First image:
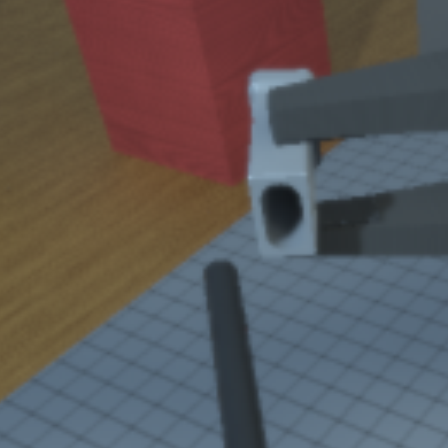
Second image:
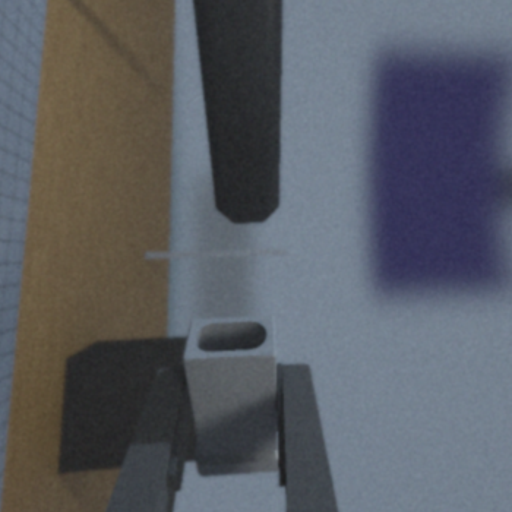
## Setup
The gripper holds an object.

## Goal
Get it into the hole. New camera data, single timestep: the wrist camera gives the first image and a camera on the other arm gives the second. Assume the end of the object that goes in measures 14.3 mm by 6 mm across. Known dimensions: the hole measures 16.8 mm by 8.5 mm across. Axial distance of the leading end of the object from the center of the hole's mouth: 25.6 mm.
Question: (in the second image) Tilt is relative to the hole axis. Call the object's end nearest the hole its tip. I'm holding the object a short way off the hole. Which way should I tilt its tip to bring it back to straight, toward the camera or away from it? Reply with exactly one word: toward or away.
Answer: toward
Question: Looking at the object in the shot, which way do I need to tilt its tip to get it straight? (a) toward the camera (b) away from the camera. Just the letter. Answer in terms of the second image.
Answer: a
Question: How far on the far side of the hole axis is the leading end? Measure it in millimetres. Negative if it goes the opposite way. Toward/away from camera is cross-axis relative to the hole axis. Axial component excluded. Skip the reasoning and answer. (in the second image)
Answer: +10
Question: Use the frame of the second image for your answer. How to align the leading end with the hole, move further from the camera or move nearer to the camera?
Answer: nearer
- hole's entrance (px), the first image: [283, 217]
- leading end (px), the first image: [222, 278]
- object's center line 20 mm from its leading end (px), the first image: [232, 349]
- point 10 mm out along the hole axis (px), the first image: [282, 246]
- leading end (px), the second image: [248, 218]
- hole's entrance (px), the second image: [231, 335]
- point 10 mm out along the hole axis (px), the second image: [228, 303]
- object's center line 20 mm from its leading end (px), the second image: [244, 139]
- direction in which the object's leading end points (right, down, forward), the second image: [-0.02, 0.82, 0.58]
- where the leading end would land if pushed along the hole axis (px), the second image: [252, 303]
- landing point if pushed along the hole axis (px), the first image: [230, 200]
